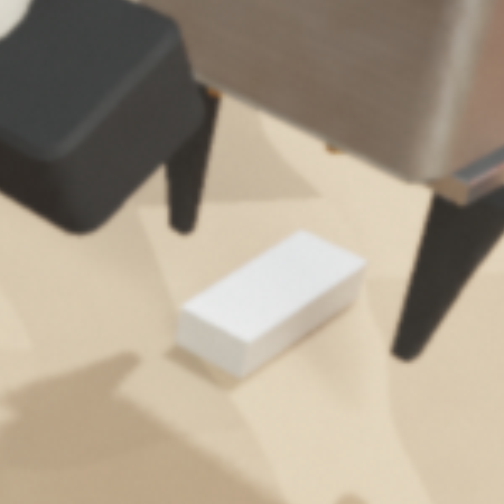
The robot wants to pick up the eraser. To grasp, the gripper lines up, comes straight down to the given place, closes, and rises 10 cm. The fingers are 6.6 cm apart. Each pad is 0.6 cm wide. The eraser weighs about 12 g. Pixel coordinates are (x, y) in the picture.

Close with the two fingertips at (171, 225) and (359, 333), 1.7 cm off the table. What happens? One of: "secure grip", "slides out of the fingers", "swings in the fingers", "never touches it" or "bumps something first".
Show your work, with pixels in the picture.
Way in: clear.
Between the pads: nothing. They close 0.5 cm short of it.
Answer: never touches it
